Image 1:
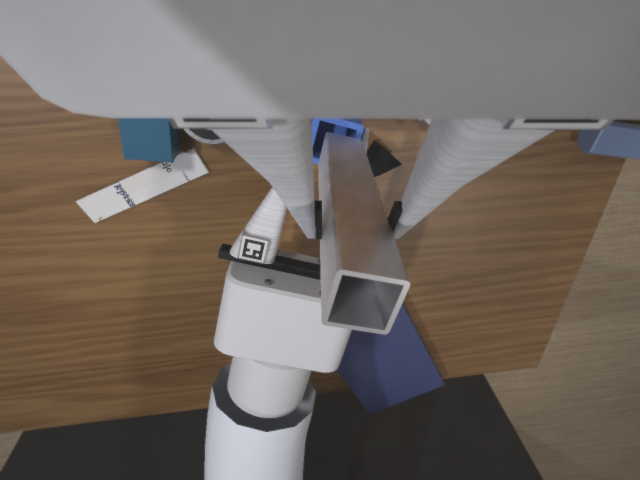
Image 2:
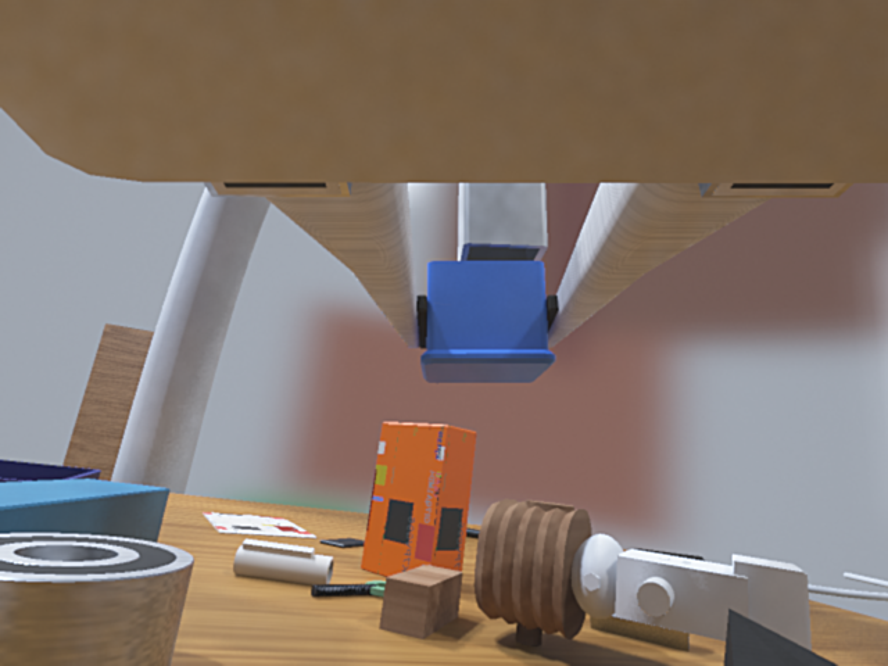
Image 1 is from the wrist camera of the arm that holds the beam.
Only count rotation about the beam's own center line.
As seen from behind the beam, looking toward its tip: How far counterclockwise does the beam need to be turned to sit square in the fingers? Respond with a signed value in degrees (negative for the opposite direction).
12.7
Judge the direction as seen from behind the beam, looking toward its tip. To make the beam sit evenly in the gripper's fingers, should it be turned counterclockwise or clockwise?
Counterclockwise
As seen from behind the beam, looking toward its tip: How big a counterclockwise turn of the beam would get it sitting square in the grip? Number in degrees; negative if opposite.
12.7
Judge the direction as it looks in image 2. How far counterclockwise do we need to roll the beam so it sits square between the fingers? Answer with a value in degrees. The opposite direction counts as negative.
-12.7
